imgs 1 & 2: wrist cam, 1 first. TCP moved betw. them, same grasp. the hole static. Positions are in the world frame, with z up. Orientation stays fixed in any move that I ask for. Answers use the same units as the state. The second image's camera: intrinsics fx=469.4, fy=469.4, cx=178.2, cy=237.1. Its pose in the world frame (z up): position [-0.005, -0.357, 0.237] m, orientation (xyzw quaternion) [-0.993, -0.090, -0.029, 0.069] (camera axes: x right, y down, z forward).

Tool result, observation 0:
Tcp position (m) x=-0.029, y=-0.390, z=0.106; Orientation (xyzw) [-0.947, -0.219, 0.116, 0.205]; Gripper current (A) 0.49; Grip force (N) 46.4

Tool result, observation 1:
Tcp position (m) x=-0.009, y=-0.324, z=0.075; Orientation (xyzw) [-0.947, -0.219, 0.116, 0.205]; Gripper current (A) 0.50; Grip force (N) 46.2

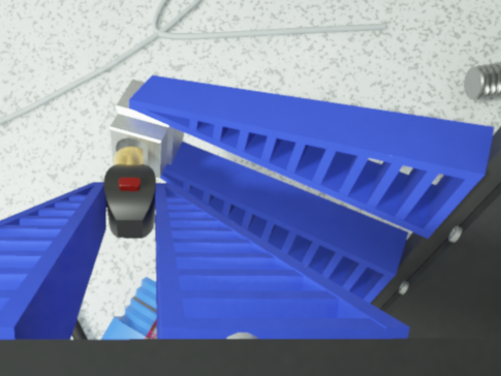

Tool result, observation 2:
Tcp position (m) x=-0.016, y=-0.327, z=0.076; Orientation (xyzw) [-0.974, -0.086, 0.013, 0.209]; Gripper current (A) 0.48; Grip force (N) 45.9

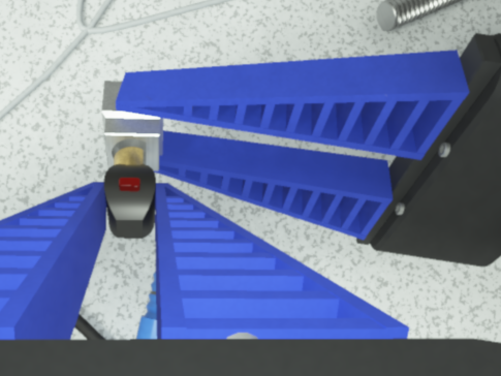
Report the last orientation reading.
[-0.974, -0.086, 0.013, 0.209]

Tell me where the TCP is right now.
x=-0.016, y=-0.327, z=0.076

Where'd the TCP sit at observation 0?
x=-0.029, y=-0.390, z=0.106

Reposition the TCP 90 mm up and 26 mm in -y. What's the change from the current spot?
x=0.000, y=-0.026, z=0.090
